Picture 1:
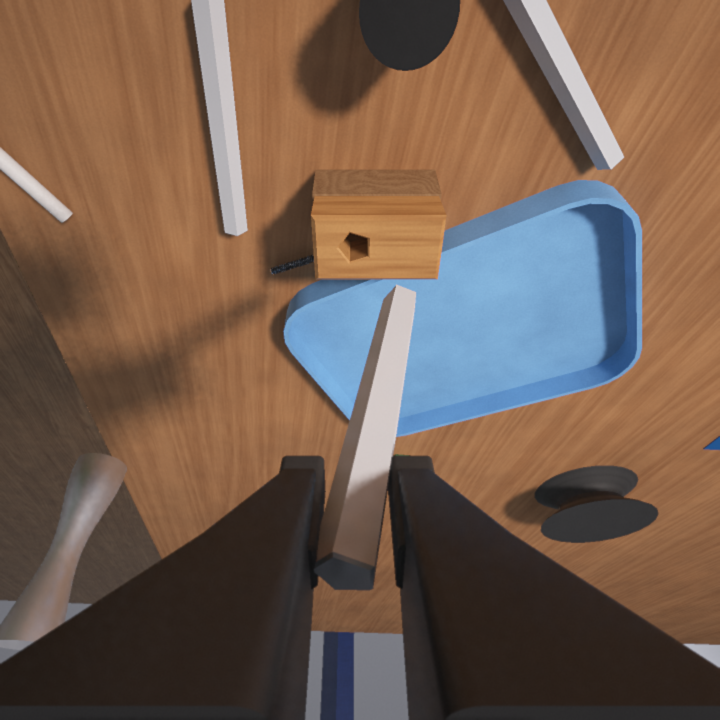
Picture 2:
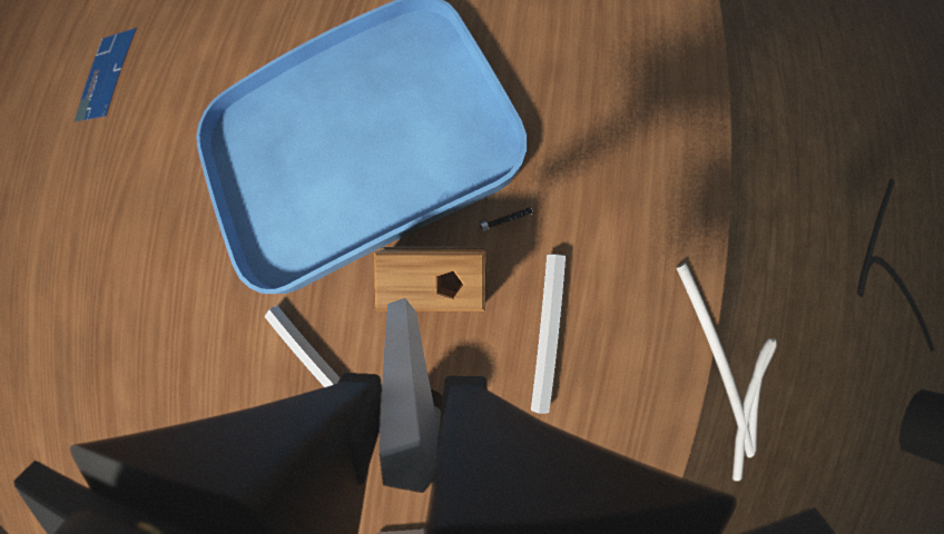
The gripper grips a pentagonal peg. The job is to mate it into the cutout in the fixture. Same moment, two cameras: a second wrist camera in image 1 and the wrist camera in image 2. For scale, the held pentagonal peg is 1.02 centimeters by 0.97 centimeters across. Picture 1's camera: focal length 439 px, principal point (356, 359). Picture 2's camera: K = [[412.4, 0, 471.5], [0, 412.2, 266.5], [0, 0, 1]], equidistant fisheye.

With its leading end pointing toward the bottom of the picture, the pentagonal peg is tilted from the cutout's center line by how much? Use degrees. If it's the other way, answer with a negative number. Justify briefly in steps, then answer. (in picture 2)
Leading end at (400, 311)
50 mm back along its center line: (403, 371)
If it were straight, that would be at (363, 355)
The difference has a component of 16.2 px toward the bottom of the picture
At about 4.18 px/mm, that's 16.2 / 4.18 = 3.9 mm
Its rear end leans asin(3.9 / 50) = 4° that way, so its leading end points toward the top of the picture
Answer: -4

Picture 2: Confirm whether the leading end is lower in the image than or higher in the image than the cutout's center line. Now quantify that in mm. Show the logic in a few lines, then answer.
Leading end at (400, 311), cutout at (449, 284)
Gap along the axis ≈ 42.5 mm
Pushed straight in, it lands at (417, 293)
Its miss has a component of 8.5 px toward the bottom of the picture
Scale that way ≈ 2.25 px/mm
Offset = 8.5 / 2.25 = 3.8 mm
Answer: 3.8 mm lower

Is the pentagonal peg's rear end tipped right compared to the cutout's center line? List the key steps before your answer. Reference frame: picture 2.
Leading end at (400, 311)
50 mm back along its center line: (403, 371)
If it were straight, that would be at (363, 355)
The difference has a component of 38.2 px right
At about 4.32 px/mm, that's 38.2 / 4.32 = 8.8 mm
Its rear end leans asin(8.8 / 50) = 10° that way, so its leading end points left
Answer: yes
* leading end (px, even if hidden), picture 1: (401, 299)
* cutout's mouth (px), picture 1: (354, 248)
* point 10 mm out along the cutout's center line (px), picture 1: (354, 260)
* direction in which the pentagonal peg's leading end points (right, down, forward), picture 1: [0.18, -0.57, 0.80]
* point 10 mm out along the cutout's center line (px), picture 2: (447, 287)
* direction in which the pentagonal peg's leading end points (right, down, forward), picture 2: [-0.18, -0.17, 0.97]
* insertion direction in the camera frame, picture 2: [0.00, -0.09, 1.00]
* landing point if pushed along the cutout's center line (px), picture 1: (392, 238)

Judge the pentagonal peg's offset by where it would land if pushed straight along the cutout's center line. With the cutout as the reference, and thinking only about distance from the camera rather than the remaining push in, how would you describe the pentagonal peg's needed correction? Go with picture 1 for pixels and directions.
Further from the camera

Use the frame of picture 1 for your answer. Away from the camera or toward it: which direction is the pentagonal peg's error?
Toward the camera.
